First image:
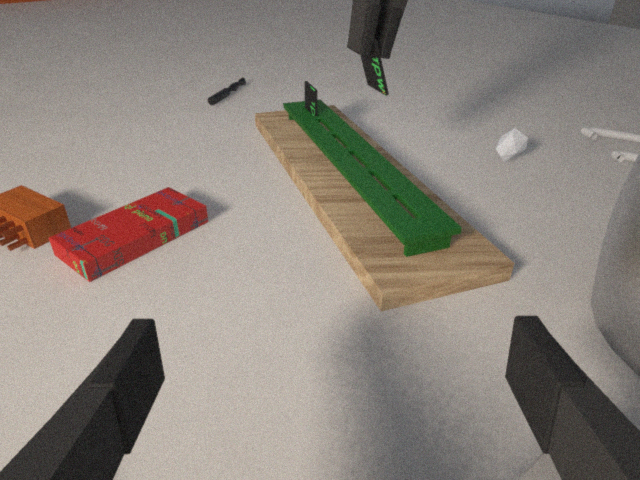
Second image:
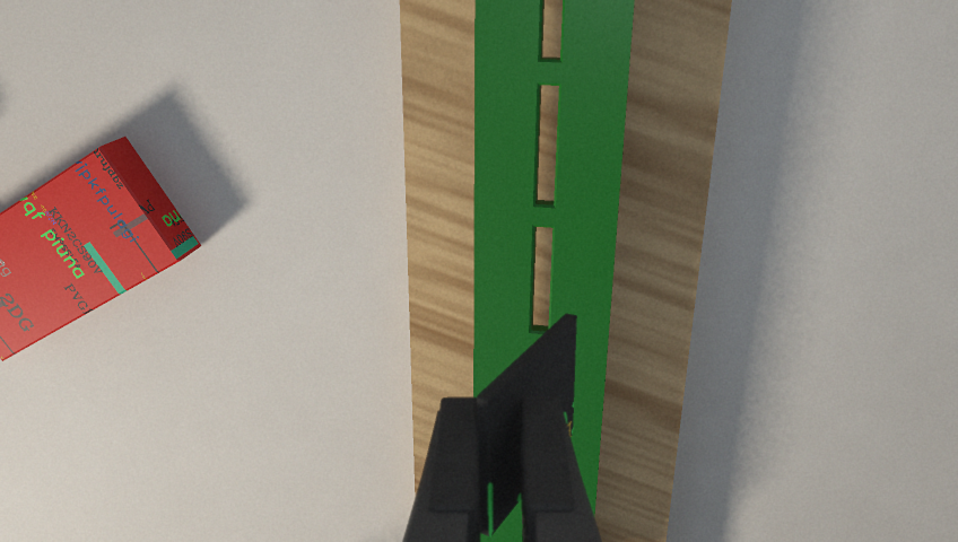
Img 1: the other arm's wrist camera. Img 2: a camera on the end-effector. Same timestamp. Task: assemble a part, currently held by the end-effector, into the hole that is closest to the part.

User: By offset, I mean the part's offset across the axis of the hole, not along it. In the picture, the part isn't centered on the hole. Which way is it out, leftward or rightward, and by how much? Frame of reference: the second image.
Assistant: Rightward, 9.9 mm

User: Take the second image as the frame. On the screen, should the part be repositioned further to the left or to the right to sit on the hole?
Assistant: It should be repositioned further to the left.

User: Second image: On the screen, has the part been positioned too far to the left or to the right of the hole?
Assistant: It has been positioned too far to the right.

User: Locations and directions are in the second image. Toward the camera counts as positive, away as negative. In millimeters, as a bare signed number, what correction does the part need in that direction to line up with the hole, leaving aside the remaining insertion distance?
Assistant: -2.5

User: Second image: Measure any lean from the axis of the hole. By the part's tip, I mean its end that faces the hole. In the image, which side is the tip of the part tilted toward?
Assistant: Right

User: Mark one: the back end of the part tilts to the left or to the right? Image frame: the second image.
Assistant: left

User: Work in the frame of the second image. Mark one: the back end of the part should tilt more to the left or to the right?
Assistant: right
